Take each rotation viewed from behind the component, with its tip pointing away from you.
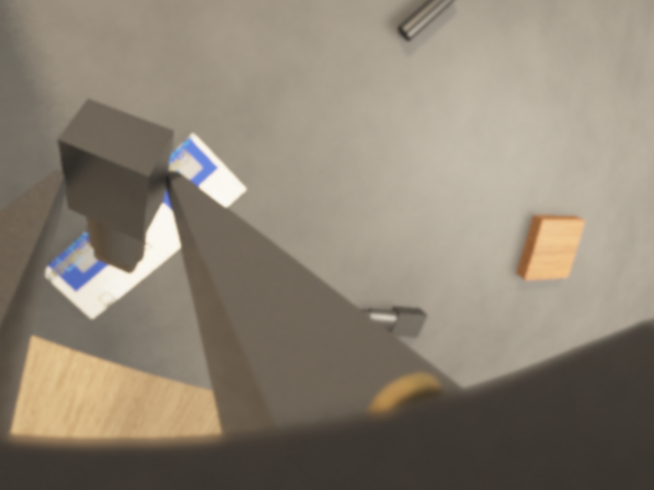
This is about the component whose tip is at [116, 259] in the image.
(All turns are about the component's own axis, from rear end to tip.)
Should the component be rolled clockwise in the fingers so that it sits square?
no
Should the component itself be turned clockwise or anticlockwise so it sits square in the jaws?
anticlockwise
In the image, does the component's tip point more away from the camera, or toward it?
away
